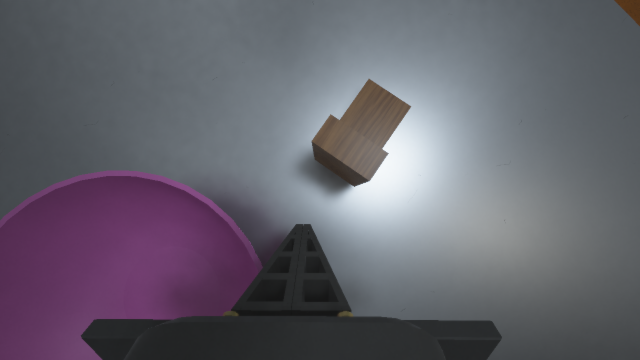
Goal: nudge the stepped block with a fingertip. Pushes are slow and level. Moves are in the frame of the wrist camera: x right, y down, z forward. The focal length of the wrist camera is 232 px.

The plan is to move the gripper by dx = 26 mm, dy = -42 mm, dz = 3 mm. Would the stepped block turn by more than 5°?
No.

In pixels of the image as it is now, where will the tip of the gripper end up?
(349, 153)

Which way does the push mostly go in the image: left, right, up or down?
up
